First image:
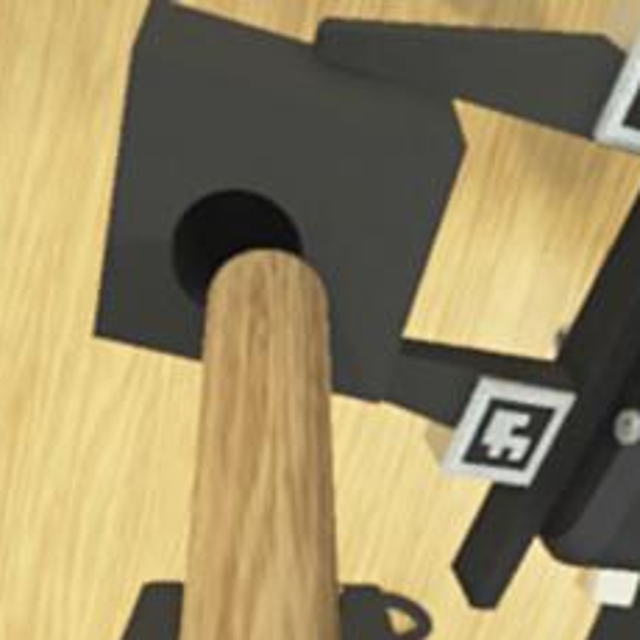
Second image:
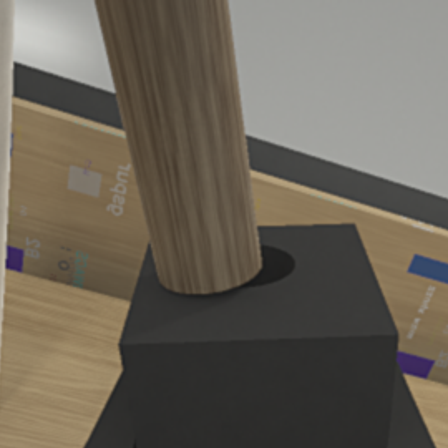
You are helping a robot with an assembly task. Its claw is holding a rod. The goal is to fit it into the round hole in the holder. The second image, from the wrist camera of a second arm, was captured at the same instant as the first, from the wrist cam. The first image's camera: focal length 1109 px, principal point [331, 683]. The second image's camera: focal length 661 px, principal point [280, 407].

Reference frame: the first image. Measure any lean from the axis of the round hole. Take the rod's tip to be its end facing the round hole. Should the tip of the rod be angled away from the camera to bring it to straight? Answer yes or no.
yes

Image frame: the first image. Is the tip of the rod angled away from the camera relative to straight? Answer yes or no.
no

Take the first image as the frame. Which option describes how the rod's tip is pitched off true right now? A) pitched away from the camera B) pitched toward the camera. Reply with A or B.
B

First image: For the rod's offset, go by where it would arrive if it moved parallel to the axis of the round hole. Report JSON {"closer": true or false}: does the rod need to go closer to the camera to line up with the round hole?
{"closer": true}

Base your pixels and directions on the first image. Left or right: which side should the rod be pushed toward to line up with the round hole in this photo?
left

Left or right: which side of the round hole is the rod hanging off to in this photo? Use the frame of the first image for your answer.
right
